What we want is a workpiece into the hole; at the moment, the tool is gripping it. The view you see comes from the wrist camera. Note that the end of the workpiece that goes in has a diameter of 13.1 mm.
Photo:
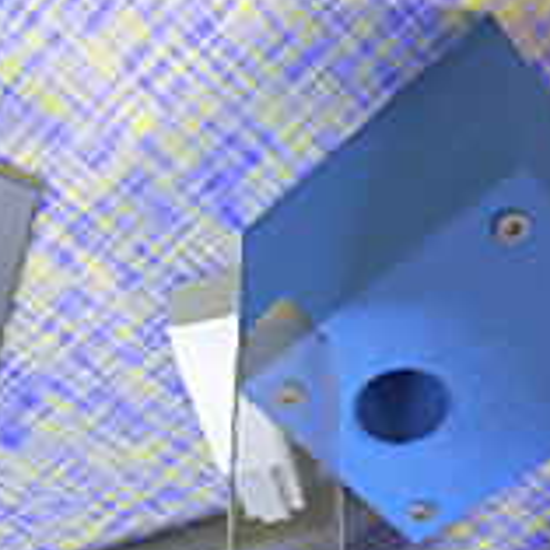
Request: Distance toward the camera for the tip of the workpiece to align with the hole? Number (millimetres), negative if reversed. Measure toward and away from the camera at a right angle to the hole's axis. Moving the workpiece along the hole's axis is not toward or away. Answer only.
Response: -24

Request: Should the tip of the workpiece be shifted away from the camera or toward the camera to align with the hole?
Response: Away

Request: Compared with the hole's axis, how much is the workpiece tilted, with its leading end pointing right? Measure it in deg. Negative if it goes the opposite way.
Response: 0

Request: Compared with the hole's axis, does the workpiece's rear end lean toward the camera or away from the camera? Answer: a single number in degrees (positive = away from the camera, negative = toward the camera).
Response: 0

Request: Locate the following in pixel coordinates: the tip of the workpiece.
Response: (284,309)

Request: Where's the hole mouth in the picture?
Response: (402,411)

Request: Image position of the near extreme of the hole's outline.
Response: (402,372)

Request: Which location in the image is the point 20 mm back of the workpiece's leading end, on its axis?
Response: (284,406)

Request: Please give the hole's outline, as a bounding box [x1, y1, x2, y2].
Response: [355, 372, 449, 448]

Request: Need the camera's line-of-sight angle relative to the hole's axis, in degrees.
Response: 39

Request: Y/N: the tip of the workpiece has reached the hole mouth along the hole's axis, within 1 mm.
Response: No

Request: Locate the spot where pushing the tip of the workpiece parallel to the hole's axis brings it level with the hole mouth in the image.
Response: (284,280)

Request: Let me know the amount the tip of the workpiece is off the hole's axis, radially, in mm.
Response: 28
